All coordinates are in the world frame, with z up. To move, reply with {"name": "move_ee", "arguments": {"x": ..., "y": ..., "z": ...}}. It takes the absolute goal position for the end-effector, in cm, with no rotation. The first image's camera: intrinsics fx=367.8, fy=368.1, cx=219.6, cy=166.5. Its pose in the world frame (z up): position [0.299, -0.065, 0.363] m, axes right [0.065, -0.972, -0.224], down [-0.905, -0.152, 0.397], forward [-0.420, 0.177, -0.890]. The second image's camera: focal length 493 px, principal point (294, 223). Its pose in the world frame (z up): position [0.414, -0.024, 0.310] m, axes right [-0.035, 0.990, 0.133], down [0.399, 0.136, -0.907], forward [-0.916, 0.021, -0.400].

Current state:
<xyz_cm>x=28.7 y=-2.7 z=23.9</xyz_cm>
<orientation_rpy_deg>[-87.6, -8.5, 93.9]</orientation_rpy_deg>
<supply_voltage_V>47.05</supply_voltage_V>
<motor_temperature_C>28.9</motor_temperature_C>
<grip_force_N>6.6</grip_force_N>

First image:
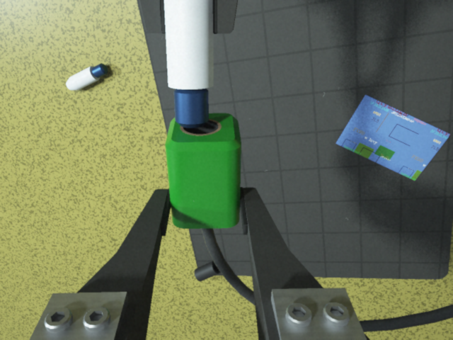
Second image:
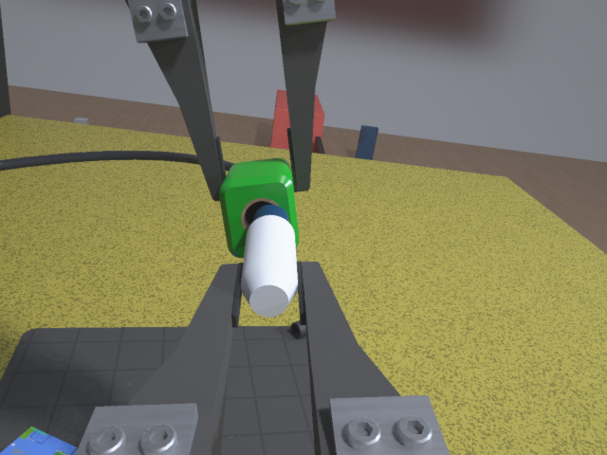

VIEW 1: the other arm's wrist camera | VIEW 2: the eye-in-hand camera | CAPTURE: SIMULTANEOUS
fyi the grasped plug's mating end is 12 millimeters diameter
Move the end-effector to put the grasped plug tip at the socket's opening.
{"name": "move_ee", "arguments": {"x": 28.6, "y": -3.0, "z": 23.8}}
